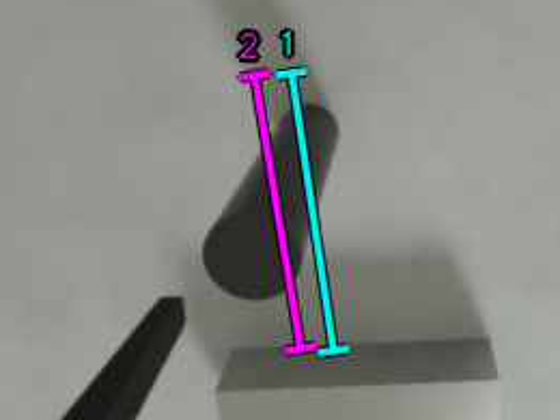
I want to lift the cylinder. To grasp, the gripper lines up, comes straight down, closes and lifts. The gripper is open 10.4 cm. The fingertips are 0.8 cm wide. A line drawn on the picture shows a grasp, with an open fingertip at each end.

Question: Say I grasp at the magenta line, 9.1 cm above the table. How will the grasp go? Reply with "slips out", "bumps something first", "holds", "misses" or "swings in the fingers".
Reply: holds
